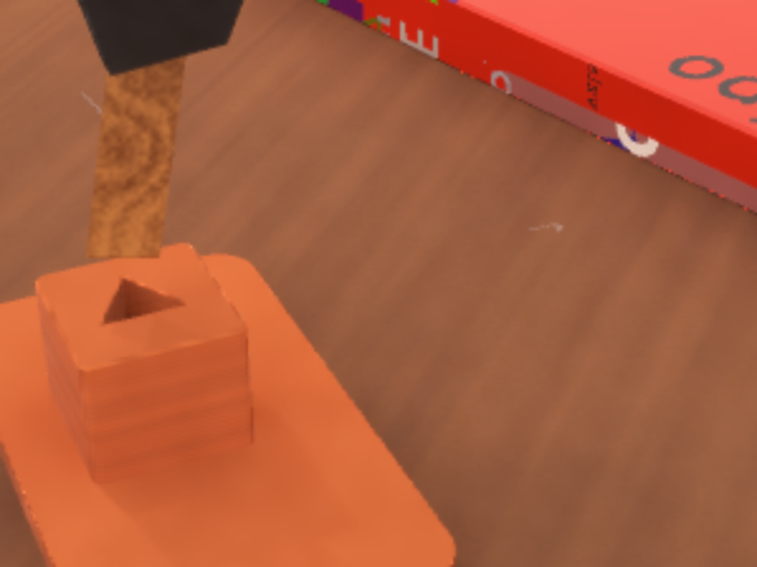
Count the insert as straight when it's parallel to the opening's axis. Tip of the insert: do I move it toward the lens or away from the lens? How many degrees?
Away from the lens, 4°
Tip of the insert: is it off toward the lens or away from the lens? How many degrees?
Toward the lens, 4°
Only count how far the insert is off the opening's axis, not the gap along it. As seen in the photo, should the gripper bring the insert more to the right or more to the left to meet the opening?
It should bring it more to the right.
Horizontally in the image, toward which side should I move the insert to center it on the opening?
The right.
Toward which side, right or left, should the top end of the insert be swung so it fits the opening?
left
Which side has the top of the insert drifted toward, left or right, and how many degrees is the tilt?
Right, 12°
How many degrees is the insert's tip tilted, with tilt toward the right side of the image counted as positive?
-12°
